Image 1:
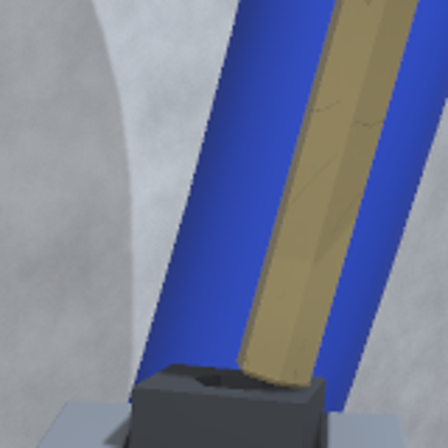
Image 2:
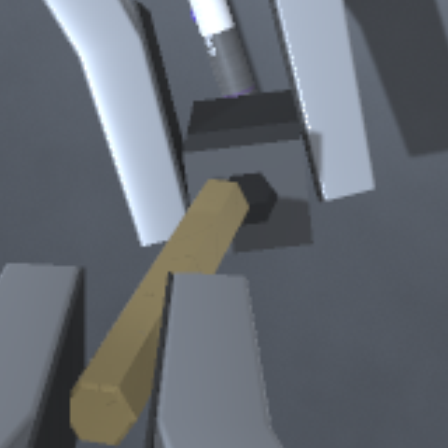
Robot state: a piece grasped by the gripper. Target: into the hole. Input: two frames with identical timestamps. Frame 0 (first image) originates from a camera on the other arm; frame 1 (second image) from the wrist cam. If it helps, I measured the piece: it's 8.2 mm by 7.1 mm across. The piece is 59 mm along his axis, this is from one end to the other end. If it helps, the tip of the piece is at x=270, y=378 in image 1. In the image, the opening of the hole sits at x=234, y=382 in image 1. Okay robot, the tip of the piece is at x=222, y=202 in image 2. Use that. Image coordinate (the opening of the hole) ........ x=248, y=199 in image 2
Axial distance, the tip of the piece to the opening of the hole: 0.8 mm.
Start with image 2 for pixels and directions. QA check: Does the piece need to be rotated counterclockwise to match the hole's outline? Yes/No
Yes
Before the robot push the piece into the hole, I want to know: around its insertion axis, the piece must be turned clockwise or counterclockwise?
Counterclockwise
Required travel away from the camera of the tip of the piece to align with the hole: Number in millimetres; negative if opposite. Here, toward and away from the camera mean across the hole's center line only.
-0.4
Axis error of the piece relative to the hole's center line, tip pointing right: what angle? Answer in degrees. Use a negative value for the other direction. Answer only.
10.7
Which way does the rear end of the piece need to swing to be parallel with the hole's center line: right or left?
Right
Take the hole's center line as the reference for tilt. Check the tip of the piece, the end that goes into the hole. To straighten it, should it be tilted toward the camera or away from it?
Away from it
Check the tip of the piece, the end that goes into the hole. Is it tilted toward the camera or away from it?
Toward the camera
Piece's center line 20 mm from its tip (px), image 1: x=324, y=187
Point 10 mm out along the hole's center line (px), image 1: x=240, y=285
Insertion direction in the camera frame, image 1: [-0.07, 0.98, 0.18]
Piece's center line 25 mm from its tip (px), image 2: x=179, y=274
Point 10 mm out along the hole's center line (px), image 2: x=248, y=220
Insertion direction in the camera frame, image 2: [0.02, -0.34, 0.94]
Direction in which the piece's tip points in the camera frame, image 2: [0.21, -0.41, 0.89]
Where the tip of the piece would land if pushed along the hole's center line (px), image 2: x=222, y=200
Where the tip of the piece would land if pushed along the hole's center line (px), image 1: x=270, y=386
